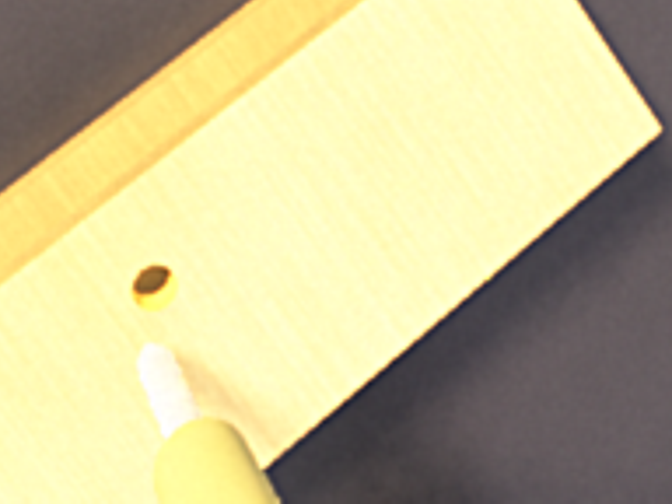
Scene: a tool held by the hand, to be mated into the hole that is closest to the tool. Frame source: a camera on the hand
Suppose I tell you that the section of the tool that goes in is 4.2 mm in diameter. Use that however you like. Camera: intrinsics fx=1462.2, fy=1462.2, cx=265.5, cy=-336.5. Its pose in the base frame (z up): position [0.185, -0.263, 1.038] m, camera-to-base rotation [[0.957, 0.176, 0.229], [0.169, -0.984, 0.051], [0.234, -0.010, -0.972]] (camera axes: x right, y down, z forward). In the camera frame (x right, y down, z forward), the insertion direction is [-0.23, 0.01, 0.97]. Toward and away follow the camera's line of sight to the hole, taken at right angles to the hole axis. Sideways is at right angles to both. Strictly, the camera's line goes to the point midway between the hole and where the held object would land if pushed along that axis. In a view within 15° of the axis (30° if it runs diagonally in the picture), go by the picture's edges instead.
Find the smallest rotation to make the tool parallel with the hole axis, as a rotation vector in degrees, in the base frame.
[5, 1, 0]
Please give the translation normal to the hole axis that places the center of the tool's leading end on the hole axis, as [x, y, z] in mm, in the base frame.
[-0.3, 6.6, 0.0]
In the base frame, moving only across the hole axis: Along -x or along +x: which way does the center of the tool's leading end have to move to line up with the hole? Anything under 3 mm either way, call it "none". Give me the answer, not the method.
none
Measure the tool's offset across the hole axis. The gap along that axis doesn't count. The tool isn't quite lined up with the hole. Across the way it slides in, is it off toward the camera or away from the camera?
away
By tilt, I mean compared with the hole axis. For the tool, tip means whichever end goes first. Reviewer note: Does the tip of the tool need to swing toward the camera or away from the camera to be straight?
The tip needs to swing 5° toward the camera.
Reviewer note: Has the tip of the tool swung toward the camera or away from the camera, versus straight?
The tip has swung 5° away from the camera.
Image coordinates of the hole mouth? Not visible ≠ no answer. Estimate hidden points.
[154, 287]
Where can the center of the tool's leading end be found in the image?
[147, 345]
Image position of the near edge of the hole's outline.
[146, 266]
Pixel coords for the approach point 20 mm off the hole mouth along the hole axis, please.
[185, 365]
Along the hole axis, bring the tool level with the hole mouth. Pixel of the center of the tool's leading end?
[147, 344]
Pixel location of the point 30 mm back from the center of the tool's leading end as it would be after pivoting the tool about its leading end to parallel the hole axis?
[195, 481]
